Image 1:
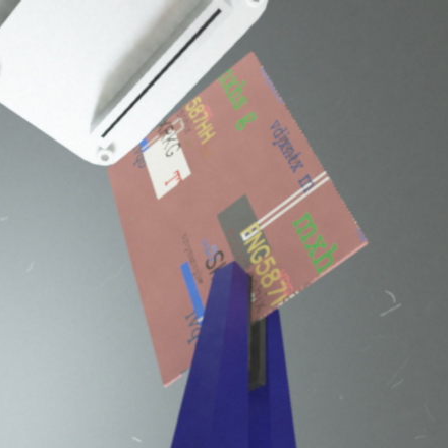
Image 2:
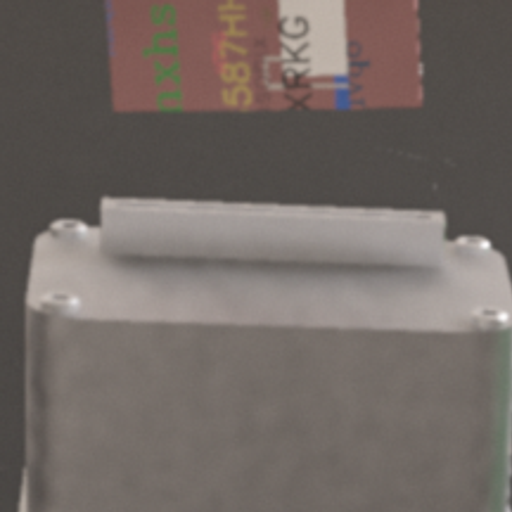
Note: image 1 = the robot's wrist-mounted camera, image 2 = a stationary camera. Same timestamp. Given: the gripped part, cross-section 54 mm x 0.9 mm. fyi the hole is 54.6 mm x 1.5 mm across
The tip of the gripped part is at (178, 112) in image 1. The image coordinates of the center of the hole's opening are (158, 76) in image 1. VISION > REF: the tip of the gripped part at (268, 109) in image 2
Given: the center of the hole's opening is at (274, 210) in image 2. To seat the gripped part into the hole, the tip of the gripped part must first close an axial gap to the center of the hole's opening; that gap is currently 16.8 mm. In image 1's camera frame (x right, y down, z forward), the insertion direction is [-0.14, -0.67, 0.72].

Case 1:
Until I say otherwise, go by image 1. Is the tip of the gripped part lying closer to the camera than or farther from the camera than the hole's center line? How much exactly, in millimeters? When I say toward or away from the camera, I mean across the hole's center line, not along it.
2.8 mm farther
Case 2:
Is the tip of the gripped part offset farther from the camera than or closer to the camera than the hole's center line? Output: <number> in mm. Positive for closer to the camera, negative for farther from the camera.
-2.8
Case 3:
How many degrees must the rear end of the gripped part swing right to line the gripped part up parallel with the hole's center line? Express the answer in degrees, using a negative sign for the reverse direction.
-9
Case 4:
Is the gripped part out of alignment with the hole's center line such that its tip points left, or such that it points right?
left
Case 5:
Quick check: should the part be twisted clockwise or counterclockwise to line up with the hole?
counterclockwise
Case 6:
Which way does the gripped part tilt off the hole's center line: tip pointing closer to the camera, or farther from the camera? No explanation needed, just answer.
closer
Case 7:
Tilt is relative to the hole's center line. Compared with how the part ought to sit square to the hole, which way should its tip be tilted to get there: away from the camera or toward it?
Away from the camera
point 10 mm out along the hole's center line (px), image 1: (159, 92)
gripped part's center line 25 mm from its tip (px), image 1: (197, 159)
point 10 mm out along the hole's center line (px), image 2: (276, 155)
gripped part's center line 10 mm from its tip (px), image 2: (264, 52)
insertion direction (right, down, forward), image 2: [-0.10, 0.93, 0.36]
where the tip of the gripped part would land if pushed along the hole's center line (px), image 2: (265, 201)
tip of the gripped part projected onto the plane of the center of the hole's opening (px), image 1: (175, 84)
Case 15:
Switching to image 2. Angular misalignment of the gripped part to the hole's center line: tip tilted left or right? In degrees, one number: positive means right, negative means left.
5
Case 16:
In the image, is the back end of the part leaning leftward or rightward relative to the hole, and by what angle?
Leftward, 5°
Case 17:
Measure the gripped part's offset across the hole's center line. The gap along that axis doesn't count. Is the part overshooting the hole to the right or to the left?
left
